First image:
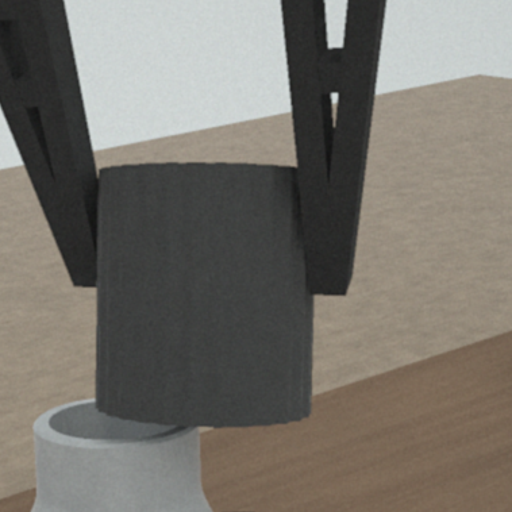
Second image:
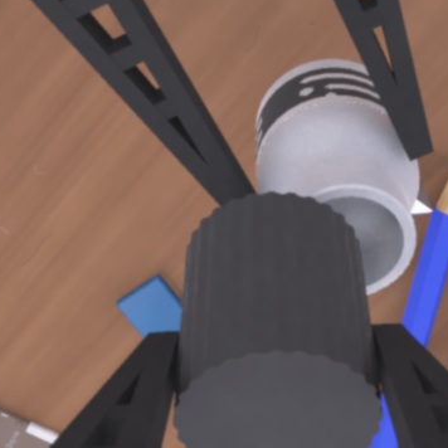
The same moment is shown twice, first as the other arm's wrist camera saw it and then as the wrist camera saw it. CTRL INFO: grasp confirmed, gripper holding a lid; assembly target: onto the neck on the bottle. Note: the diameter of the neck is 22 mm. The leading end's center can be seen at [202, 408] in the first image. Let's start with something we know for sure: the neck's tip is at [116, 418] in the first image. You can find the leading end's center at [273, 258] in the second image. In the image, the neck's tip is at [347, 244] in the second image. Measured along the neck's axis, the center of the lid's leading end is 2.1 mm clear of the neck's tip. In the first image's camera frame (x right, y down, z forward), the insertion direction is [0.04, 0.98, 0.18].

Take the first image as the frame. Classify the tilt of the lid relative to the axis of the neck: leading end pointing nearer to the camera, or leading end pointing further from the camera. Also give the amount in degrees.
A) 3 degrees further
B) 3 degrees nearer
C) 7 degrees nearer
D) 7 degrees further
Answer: C

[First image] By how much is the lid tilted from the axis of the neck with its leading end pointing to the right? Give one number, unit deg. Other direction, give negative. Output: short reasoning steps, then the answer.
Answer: Leading end at [202, 408]
30 mm back along its center line: [206, 174]
If it were straight, that would be at [195, 173]
The difference has a component of 12.6 px to the right
At about 8.02 px/mm, that's 12.6 / 8.02 = 1.6 mm
Its rear end leans asin(1.6 / 30) = 3° that way, so its leading end points to the left
So: -3

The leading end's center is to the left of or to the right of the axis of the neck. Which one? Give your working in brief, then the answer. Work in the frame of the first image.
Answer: Leading end at [202, 408], neck at [116, 418]
Gap along the axis ≈ 2.1 mm
Pushed straight on, it lands at [202, 424]
Its miss has a component of 86.2 px to the right
Scale that way ≈ 7.65 px/mm
Offset = 86.2 / 7.65 = 11.3 mm
So: right

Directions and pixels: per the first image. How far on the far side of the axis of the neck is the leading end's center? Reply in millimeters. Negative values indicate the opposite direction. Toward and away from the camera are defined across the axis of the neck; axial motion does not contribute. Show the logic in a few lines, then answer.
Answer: The first image: leading end at [202, 408], neck at [116, 418]
The second image: leading end at [273, 258], neck at [347, 244]
Let g be the gap along the axis, d the offset away from the first image's camera, and s the offset to the right in the first image
s ≈ 11.3 mm
In the first image it looks 0.8 mm out along the axis: 0.96 g + 0.29 d - 0.01 s = 0.8
In the second image it looks 0.5 mm out along the axis: 0.58 g + 0.79 d + 0.19 s = 0.5
Solving: g = 2.0 mm, d = -3.6 mm
So: -3.6
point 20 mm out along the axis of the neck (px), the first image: [109, 269]
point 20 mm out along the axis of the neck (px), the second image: [360, 327]
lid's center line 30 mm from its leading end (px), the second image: [278, 418]
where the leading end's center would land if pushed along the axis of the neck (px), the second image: [273, 251]
